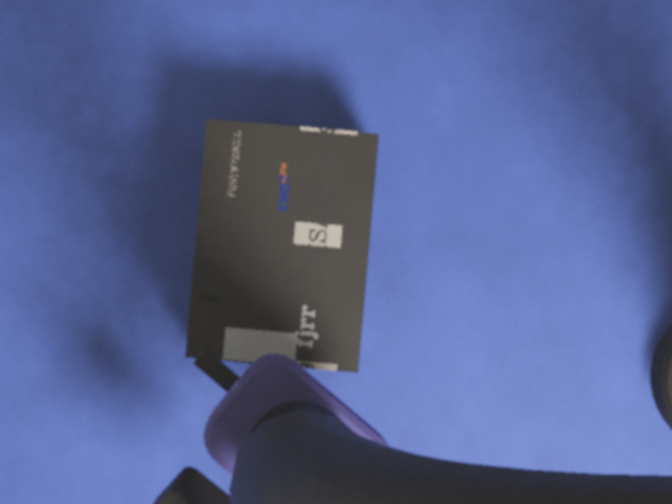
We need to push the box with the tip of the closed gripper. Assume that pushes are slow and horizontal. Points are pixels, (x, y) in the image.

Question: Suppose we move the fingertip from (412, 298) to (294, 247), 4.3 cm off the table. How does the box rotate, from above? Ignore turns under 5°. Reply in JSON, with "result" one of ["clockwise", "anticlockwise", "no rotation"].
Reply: {"result": "no rotation"}
